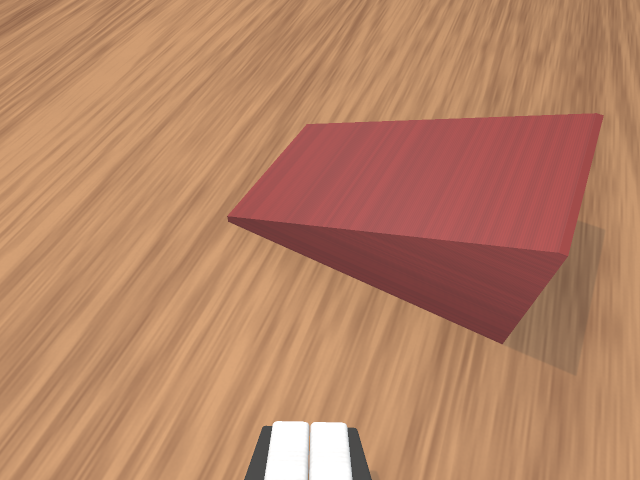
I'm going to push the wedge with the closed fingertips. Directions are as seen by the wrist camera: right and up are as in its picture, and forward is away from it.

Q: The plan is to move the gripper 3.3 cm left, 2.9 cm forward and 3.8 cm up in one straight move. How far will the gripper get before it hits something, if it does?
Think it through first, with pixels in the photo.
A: Path of the gripper's tip: (309, 457) to (196, 276)
Height above the table: 1.3 cm to 1.3 cm
Nothing is in the way.
Answer: All the way
